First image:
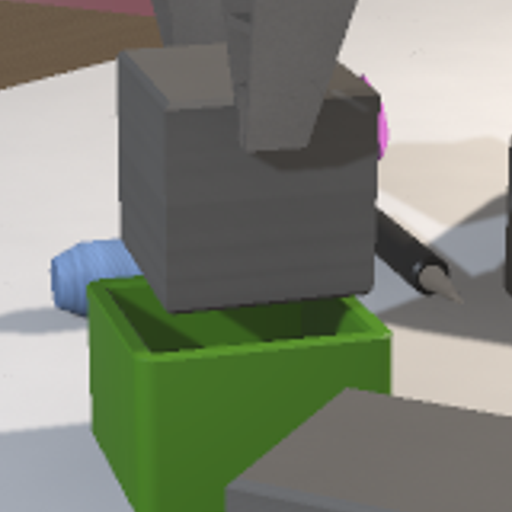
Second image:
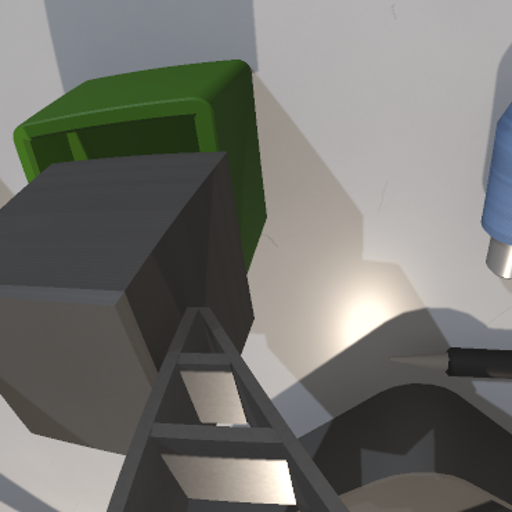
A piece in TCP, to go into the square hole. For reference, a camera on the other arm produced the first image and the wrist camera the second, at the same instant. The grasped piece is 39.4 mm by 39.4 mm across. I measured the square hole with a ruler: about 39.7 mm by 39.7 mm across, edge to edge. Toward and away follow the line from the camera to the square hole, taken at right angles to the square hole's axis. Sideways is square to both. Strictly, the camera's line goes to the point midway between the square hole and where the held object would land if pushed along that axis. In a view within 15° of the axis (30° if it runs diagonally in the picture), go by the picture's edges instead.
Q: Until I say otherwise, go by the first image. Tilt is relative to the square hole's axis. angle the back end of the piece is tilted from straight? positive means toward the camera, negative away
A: +4°
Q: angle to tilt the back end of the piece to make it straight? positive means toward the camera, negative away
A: -4°
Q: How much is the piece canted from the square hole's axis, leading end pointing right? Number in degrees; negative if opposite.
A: -1
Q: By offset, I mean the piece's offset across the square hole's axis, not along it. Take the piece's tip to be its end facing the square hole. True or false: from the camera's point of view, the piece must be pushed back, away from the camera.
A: False
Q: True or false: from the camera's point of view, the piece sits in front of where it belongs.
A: False
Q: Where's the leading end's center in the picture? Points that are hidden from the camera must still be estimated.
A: (241, 269)
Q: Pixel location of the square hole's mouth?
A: (233, 306)
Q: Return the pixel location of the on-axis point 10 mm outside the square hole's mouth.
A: (233, 255)
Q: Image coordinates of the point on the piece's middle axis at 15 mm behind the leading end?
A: (242, 195)
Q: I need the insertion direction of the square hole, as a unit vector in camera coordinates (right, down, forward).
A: [0.01, 0.95, 0.31]
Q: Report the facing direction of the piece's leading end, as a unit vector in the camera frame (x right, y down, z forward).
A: [0.00, 0.93, 0.37]
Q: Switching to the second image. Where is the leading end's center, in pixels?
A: (155, 238)
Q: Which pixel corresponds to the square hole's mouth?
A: (124, 213)
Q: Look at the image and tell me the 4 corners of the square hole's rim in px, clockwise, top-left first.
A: (26, 142), (192, 118), (224, 284), (80, 283)
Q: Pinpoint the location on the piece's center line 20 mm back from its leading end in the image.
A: (111, 302)
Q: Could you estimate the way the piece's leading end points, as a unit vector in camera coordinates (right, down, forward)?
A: [0.13, -0.71, 0.70]
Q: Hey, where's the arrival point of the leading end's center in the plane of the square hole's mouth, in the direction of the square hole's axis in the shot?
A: (162, 227)
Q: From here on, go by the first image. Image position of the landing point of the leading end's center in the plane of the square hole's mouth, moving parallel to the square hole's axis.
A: (241, 290)
